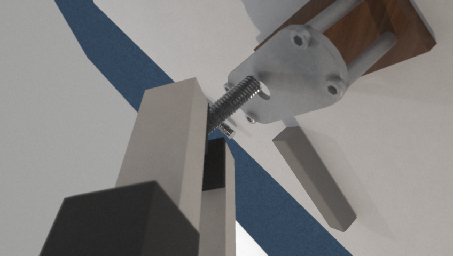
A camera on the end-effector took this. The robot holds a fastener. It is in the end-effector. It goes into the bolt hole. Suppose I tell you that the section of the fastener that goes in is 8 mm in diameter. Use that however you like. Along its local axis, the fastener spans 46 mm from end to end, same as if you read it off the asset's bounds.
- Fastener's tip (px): (254, 82)
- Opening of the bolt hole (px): (261, 90)
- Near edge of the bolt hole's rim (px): (266, 86)
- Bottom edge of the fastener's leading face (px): (261, 90)
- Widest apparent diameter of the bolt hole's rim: 23 px
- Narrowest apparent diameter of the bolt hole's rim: 11 px
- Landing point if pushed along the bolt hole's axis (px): (258, 79)
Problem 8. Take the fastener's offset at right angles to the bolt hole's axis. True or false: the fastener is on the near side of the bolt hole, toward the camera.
True
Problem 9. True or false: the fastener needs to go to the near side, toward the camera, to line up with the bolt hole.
False
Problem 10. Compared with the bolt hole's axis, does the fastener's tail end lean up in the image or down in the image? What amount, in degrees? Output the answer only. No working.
Down, 2°
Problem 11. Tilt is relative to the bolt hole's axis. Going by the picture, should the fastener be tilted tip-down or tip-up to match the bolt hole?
tip-down
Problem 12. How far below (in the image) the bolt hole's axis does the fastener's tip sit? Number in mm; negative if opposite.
-4.0
